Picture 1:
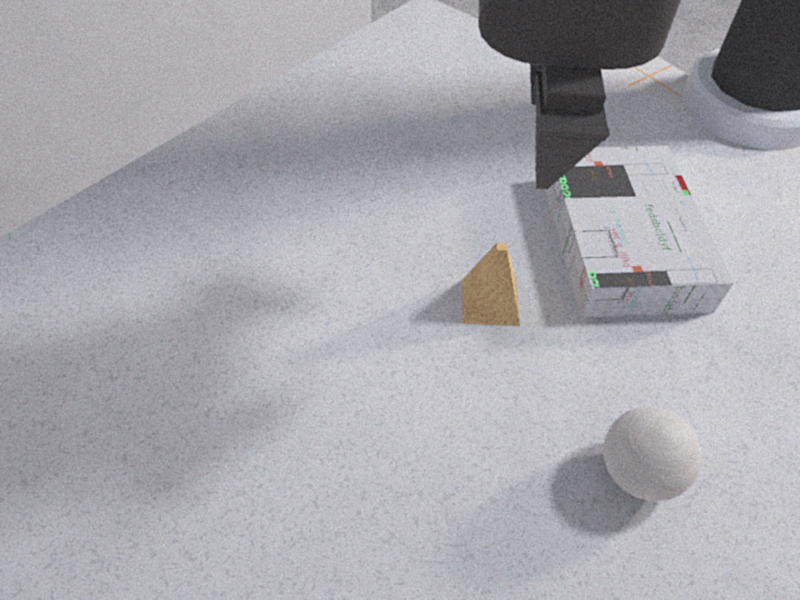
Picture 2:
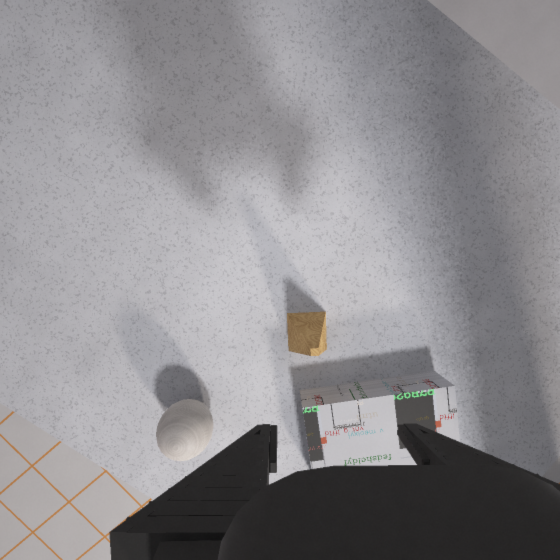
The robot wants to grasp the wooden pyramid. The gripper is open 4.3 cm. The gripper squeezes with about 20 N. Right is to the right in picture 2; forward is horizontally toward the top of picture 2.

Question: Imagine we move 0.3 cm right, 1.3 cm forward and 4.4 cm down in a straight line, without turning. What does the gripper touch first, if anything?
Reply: Nothing
